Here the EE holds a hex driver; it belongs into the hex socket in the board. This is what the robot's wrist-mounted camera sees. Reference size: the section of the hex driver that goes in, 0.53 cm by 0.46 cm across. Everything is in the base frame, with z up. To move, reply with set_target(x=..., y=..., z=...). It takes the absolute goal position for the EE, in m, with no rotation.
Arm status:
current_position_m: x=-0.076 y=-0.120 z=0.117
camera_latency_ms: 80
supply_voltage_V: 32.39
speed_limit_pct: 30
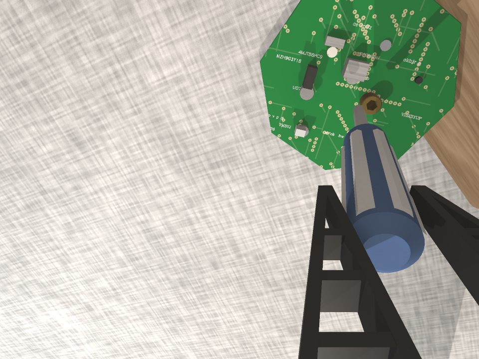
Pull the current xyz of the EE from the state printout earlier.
x=-0.076 y=-0.120 z=0.117
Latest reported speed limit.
30%
